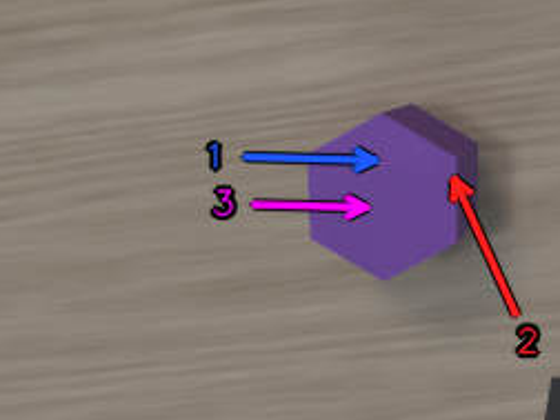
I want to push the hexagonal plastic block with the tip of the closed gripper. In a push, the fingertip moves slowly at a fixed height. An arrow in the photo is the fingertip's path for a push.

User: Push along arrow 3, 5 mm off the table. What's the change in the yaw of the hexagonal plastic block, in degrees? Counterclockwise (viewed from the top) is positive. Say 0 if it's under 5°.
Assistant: 23
